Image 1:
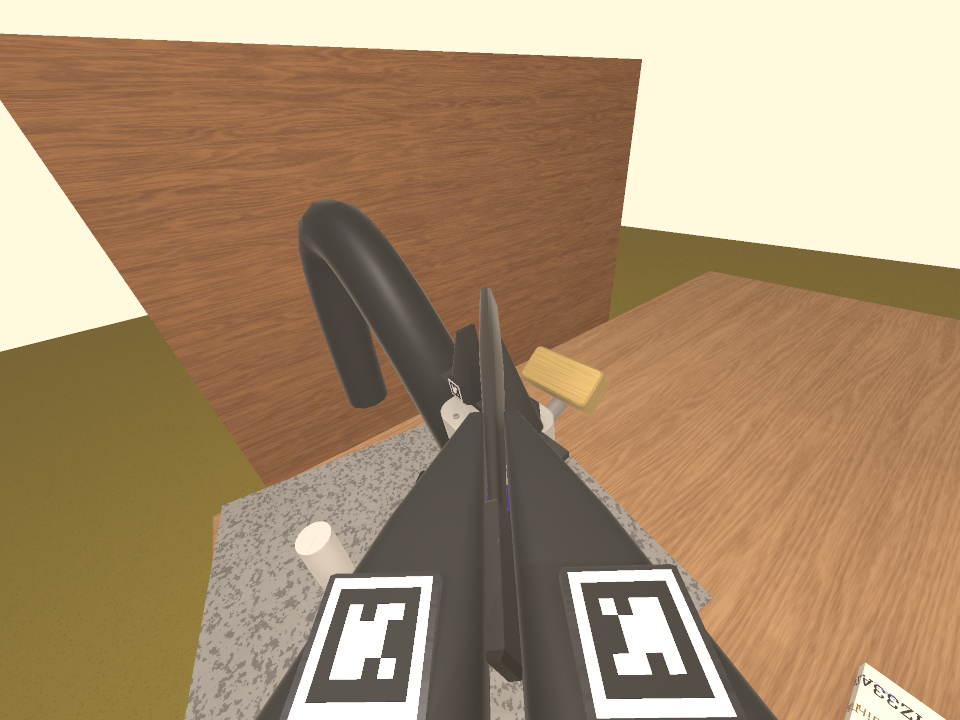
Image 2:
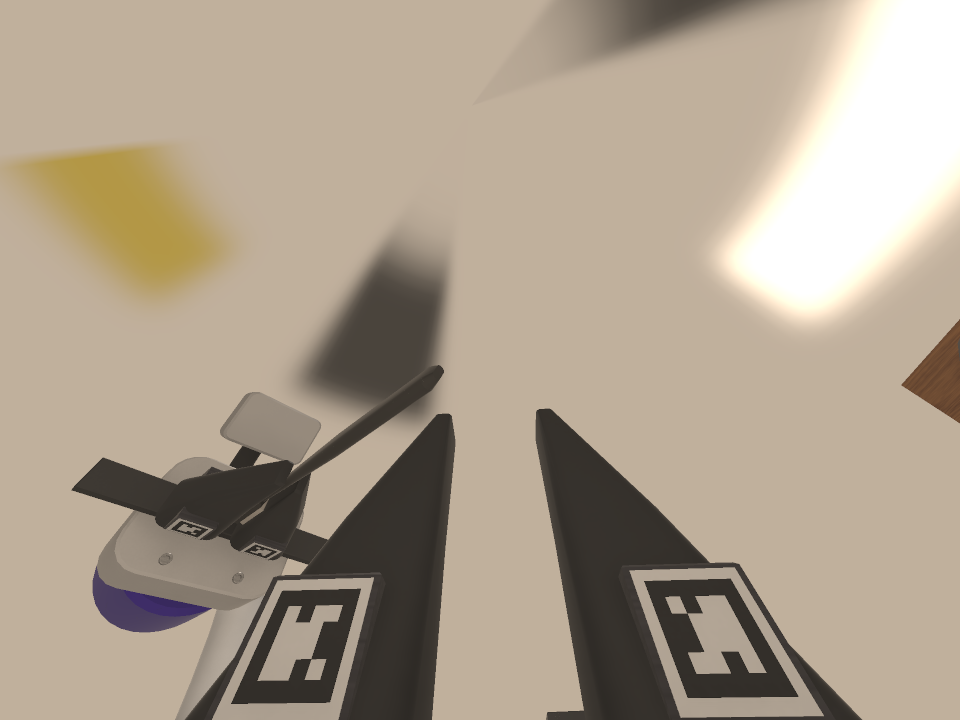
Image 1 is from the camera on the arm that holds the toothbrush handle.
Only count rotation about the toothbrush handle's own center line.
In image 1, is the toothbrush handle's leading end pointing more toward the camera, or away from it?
away
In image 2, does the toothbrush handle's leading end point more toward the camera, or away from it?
toward
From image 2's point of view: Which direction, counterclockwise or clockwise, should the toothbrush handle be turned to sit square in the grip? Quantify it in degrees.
counterclockwise, 18 degrees
